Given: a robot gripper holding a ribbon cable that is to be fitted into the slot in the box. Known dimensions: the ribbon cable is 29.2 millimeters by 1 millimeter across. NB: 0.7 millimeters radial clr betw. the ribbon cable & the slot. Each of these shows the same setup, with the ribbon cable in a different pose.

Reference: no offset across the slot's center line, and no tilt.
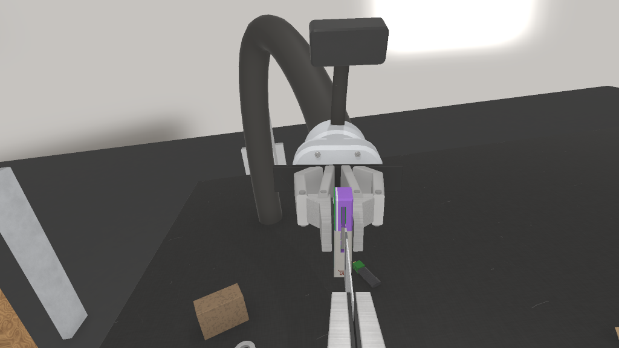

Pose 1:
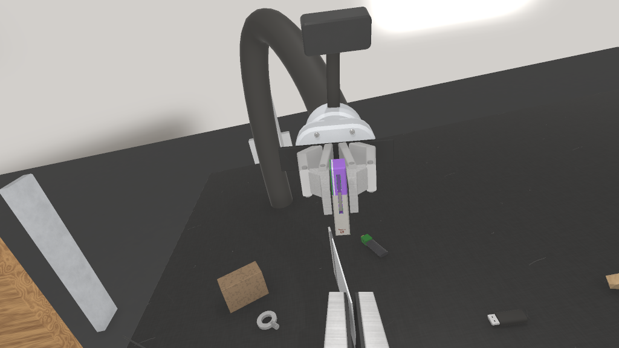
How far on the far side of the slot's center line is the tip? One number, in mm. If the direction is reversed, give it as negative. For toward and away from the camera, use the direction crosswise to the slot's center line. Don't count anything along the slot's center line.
-1

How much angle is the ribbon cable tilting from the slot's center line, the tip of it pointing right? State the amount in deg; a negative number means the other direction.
-9

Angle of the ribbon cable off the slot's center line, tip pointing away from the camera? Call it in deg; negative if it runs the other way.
0

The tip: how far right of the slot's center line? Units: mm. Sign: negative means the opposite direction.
-7

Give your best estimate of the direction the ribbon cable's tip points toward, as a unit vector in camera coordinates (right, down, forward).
[-0.13, -0.40, 0.91]

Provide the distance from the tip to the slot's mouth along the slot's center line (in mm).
62
